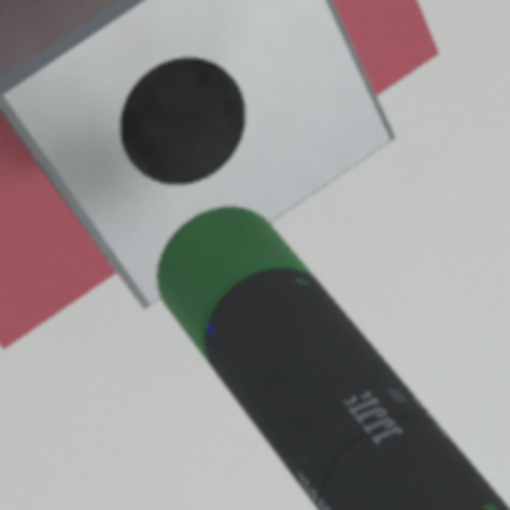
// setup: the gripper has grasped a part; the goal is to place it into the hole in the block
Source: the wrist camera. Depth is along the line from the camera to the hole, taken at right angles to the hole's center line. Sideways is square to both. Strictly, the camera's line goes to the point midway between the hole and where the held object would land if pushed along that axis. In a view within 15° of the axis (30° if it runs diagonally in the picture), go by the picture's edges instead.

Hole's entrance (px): (184, 122)
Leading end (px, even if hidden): (216, 262)
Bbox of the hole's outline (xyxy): [120, 57, 245, 185]
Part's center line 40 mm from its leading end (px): (404, 500)
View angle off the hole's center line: 34 deg
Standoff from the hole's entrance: 16.9 mm
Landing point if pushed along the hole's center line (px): (150, 180)
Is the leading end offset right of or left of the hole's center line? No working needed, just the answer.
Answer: Left
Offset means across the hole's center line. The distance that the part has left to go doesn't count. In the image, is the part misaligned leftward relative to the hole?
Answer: Yes
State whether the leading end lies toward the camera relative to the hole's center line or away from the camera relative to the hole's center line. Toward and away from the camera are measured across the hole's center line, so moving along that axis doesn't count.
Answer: Away
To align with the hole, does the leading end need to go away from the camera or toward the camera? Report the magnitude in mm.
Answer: Toward, 2.5 mm
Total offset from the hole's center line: 7.1 mm
